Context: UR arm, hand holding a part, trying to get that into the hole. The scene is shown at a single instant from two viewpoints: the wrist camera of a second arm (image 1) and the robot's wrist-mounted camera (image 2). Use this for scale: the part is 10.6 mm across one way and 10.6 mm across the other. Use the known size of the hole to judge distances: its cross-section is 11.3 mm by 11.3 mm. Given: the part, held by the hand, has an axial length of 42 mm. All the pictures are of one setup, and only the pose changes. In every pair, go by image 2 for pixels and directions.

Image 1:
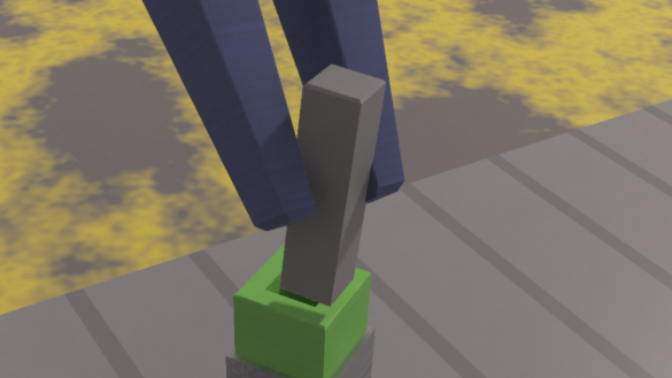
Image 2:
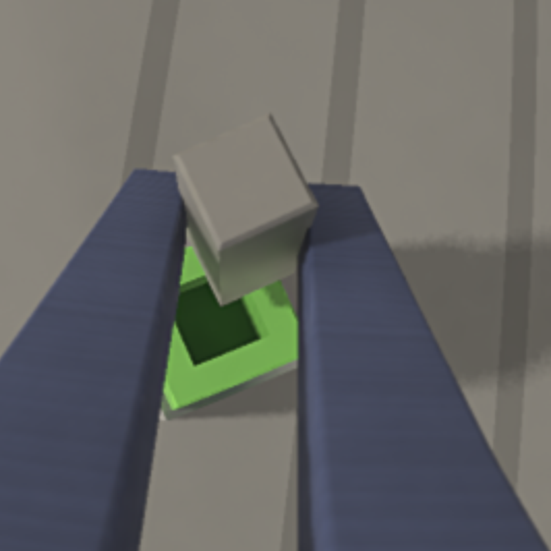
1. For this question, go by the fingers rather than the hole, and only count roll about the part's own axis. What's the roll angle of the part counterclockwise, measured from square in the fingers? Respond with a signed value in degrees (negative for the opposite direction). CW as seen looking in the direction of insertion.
29.7
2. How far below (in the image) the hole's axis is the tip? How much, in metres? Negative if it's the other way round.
-0.008
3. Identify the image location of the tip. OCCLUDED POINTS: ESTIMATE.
(239, 255)

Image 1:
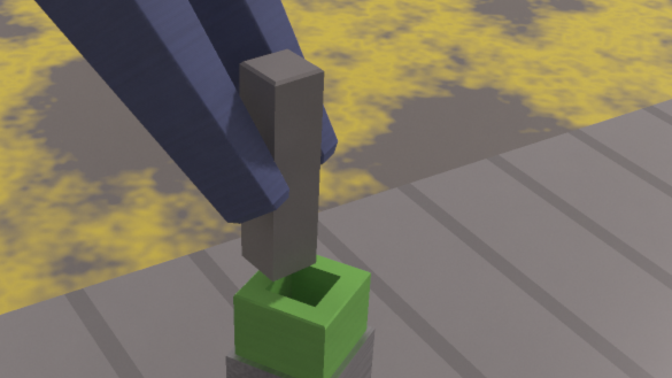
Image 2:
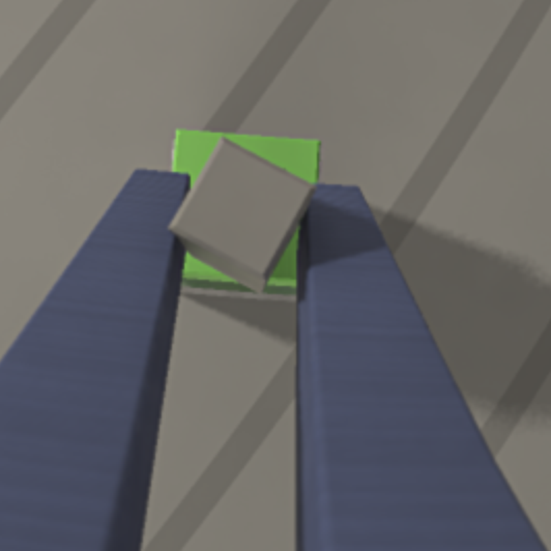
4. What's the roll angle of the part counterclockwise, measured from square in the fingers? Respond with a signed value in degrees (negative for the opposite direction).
-24.4
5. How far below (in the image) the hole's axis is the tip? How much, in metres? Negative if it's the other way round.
0.005
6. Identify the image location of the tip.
(245, 241)

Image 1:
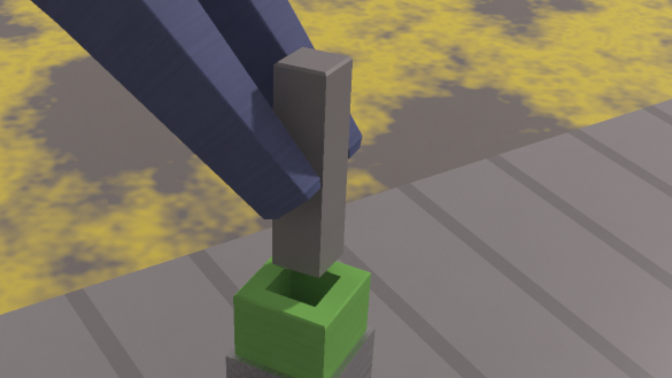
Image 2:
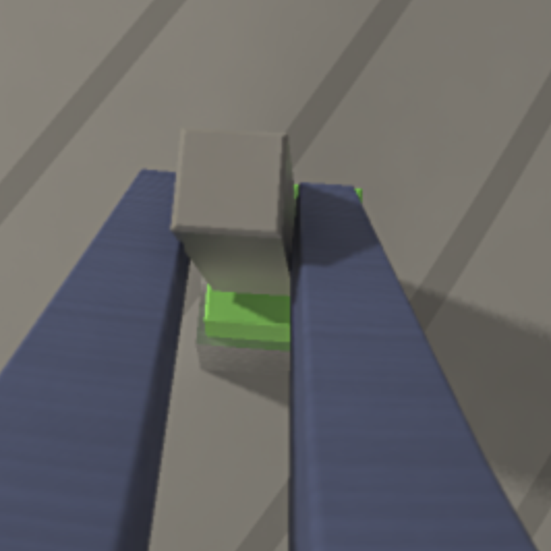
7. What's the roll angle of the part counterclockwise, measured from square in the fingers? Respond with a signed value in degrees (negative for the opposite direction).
0.1
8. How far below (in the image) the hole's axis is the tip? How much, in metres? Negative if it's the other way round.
0.001
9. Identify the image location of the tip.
(256, 255)

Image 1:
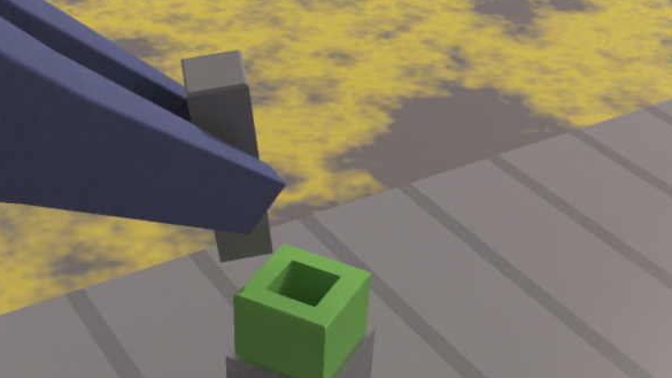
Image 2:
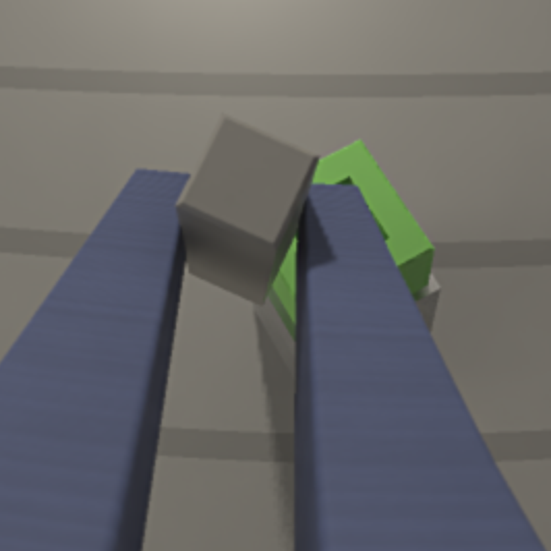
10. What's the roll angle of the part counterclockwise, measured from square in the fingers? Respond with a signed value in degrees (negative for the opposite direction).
-20.4
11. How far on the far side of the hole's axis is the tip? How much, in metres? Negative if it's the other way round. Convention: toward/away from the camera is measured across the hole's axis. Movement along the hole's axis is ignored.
-0.005
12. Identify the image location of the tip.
(242, 255)
